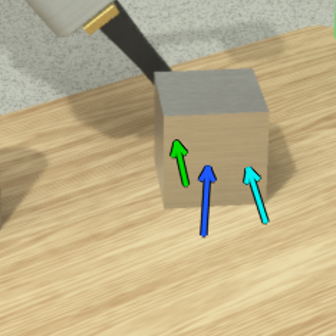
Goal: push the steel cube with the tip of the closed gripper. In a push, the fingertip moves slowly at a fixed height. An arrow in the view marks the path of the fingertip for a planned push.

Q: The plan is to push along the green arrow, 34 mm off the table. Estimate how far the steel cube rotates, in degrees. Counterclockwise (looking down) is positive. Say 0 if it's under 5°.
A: -21
